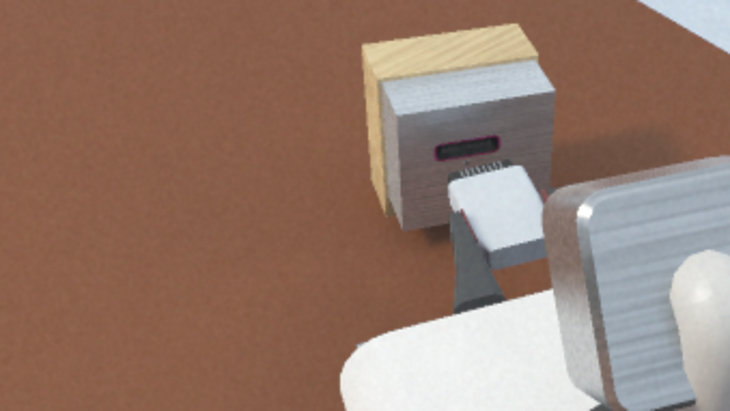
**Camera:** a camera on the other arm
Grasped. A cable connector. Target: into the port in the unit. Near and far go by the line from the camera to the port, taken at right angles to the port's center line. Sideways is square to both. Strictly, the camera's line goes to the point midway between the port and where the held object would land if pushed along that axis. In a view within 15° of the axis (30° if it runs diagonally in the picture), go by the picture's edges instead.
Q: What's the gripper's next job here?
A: Roll the cable connector 4° clockwise, as seen from its tail end. Then slide it straight in.
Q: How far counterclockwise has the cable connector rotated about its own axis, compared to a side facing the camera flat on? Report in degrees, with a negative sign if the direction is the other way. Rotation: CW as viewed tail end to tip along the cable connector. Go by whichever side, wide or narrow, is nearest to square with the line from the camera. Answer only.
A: -18
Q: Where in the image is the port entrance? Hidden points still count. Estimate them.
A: (467, 148)
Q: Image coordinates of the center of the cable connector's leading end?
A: (479, 172)
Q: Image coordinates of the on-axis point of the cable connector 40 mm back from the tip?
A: (521, 251)
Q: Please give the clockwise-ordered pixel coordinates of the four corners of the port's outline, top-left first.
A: (435, 146), (498, 135), (498, 150), (435, 160)
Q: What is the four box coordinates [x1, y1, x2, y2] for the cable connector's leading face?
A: [447, 159, 511, 185]
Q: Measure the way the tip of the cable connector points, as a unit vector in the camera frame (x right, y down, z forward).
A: [-0.31, -0.65, 0.70]
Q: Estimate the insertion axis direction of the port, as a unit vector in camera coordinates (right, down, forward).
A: [-0.31, -0.65, 0.70]
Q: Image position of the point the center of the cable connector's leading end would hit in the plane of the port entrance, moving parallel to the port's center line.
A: (467, 148)
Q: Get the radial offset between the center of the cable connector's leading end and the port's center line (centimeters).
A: 0.0 cm
